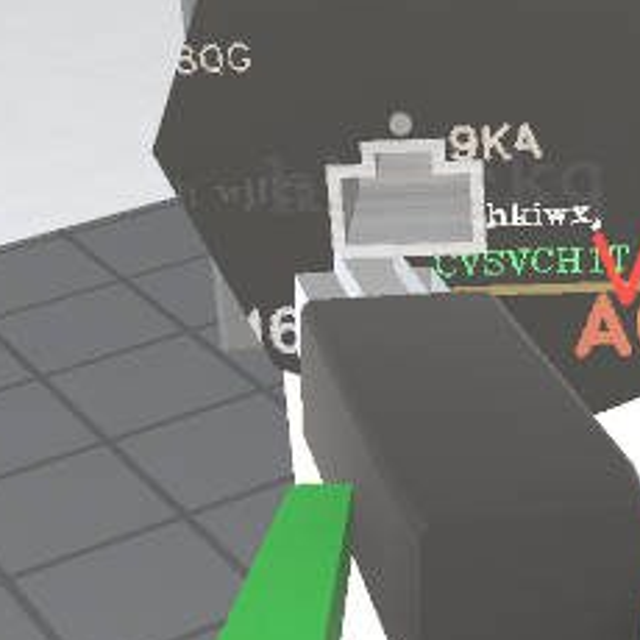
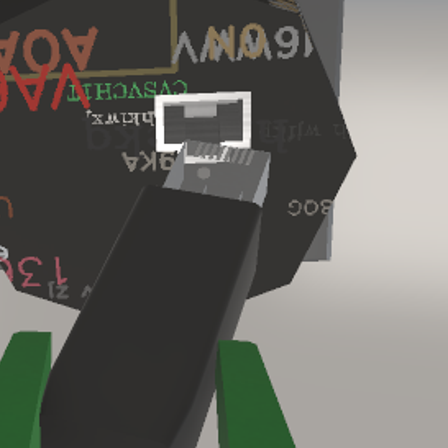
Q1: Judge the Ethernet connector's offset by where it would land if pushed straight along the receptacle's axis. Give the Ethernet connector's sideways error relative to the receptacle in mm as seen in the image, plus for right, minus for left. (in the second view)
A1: +2.7 mm
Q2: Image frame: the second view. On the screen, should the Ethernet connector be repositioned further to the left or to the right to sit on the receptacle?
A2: It should be repositioned further to the left.
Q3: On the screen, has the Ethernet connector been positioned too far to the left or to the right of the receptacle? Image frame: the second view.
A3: It has been positioned too far to the right.
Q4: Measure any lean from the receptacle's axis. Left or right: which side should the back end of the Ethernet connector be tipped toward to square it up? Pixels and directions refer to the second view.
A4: Right
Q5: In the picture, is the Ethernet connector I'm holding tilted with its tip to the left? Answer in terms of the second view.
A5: No
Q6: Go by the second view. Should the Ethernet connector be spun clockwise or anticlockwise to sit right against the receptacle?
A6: anticlockwise
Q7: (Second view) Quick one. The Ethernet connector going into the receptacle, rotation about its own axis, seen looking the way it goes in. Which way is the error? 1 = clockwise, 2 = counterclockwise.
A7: 1
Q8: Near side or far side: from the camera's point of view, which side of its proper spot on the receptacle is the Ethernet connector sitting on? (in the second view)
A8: Near side
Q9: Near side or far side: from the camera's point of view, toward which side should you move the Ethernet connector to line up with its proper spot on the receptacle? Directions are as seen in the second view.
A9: Far side
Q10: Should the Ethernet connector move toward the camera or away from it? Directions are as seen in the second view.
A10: away
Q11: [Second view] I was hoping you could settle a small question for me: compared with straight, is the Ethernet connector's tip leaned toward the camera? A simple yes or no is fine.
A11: Yes
